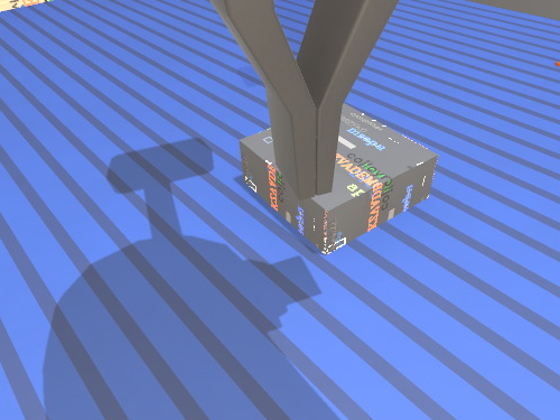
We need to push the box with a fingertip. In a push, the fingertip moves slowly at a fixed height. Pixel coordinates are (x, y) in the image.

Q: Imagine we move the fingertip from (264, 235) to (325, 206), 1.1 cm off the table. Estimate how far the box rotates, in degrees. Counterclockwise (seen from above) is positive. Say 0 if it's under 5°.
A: 11
